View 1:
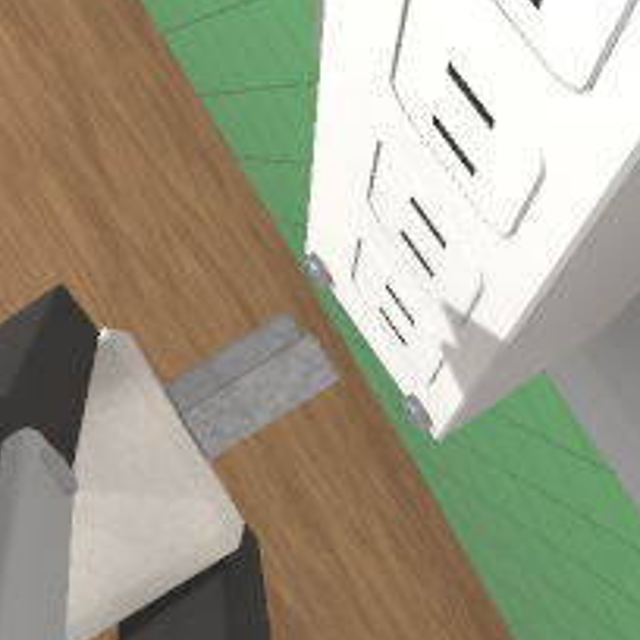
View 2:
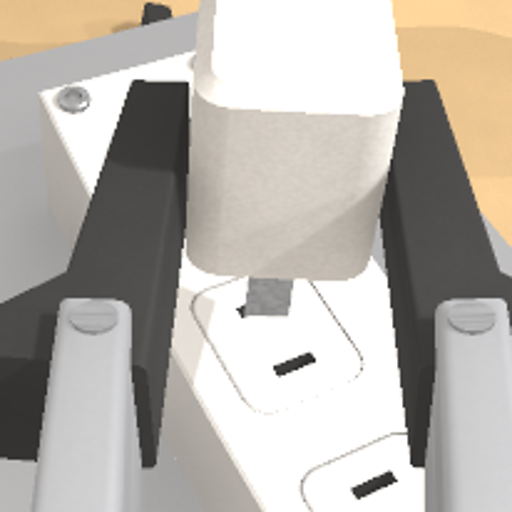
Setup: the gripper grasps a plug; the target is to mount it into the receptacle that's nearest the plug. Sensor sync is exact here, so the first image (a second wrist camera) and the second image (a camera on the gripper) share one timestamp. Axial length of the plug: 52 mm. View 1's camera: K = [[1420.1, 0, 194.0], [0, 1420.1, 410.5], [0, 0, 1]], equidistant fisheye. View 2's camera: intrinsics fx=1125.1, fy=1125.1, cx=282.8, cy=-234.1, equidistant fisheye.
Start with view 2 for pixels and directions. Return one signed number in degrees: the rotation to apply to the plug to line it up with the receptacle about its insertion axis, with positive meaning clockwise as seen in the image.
-28
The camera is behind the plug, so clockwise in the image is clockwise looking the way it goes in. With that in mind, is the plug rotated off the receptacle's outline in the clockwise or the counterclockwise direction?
It's rotated off in the clockwise direction.
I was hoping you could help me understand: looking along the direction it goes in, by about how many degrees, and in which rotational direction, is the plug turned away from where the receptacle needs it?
28° clockwise
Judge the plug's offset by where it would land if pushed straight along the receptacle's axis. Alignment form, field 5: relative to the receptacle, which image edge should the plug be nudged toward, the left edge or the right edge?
Right edge
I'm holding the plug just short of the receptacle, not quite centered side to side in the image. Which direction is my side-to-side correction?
Rightward.
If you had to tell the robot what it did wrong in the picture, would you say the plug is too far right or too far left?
I'd say it's too far left.
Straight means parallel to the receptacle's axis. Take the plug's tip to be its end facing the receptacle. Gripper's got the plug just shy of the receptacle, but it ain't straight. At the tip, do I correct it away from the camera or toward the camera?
Away
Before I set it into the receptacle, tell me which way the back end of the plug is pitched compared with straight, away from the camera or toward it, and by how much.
Away from the camera by 4°
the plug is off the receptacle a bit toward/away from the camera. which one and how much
toward, 2 mm
